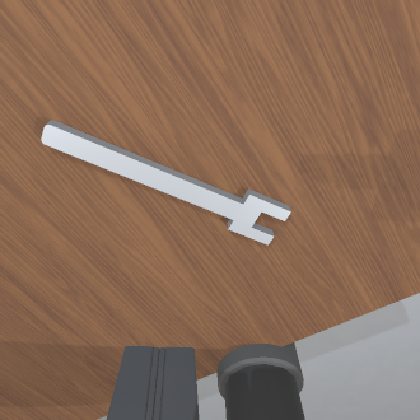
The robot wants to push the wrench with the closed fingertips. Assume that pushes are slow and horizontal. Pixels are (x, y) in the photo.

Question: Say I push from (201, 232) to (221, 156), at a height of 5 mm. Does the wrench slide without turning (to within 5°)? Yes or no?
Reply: No
